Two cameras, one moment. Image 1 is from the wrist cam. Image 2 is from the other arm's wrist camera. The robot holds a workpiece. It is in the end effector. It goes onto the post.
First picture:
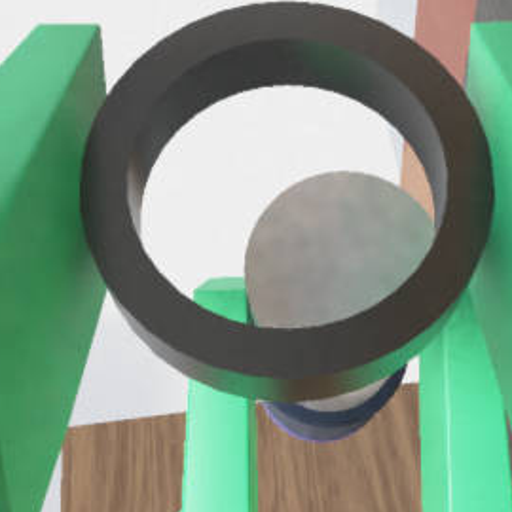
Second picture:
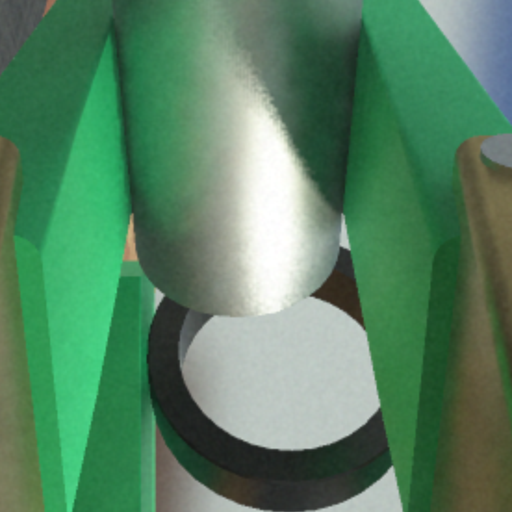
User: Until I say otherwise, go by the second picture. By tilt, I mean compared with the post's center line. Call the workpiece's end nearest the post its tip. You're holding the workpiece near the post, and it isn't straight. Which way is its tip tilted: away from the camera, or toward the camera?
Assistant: toward

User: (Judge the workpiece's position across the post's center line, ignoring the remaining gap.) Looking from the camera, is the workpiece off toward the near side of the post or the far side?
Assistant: Far side

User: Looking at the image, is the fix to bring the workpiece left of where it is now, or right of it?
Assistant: The fix is to bring it left.
